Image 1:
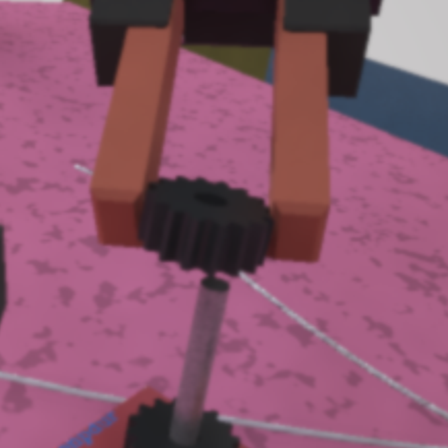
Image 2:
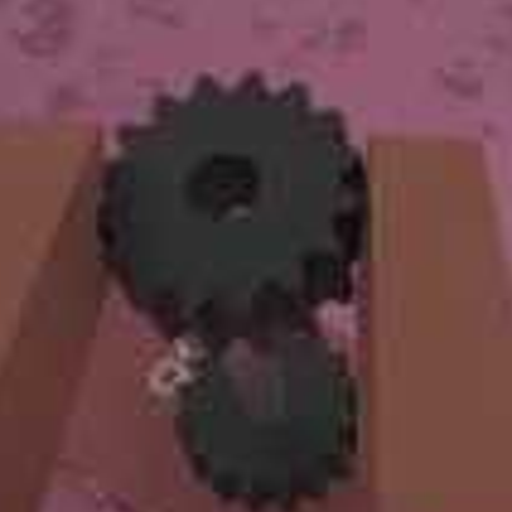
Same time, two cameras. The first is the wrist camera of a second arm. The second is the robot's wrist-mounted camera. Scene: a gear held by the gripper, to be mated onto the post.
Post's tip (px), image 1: (215, 284)
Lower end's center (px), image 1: (200, 246)
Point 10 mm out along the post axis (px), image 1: (223, 244)
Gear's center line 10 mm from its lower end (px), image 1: (209, 206)
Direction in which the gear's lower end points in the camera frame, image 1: [-0.16, 0.93, 0.34]
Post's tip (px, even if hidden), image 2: (214, 265)
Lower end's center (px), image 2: (244, 238)
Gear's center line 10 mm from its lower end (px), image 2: (226, 193)
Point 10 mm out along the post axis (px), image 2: (198, 221)
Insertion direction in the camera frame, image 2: [0.13, 0.51, 0.85]
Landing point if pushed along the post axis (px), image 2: (254, 272)
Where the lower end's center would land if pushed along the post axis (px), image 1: (194, 277)
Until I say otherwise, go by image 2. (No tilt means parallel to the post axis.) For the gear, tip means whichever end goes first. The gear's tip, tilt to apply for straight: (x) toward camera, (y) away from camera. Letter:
x
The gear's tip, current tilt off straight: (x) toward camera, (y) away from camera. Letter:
y
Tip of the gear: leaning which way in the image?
Right
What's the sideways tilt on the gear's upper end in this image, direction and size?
Left, 3°
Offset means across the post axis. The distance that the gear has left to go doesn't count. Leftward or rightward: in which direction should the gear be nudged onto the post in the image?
Leftward
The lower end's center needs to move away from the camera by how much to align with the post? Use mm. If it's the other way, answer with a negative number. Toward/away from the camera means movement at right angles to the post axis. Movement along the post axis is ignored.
2.7
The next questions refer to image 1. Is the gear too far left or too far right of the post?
left
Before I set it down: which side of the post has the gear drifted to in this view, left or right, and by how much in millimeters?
Left, 4.9 millimeters
